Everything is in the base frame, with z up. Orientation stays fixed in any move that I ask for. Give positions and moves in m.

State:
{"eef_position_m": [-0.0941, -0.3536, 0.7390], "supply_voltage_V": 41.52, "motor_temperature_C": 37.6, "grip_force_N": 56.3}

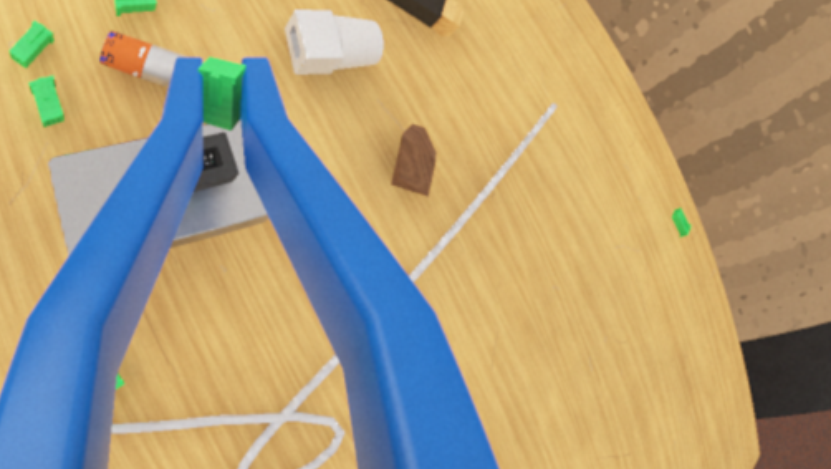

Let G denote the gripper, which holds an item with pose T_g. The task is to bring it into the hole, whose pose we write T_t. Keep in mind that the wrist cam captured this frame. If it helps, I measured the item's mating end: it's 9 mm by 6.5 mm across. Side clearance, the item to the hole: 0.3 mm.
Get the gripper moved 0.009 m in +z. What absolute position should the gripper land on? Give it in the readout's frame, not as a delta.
[-0.0941, -0.3536, 0.7480]
